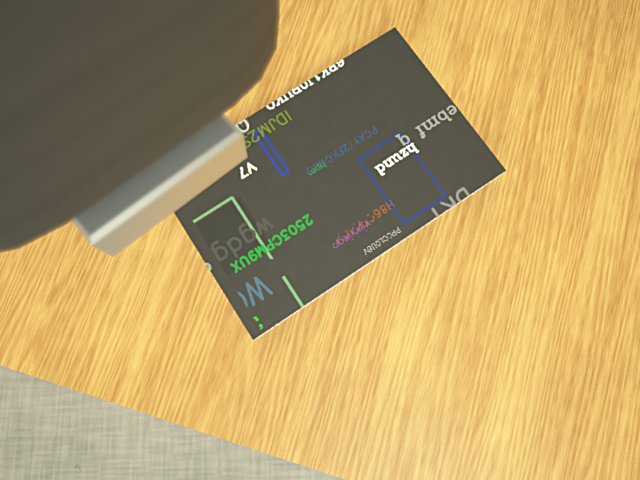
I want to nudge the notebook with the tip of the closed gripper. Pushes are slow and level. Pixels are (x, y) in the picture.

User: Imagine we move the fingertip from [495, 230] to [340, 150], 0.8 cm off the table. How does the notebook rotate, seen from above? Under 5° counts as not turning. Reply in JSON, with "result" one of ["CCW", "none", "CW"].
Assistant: {"result": "CCW"}
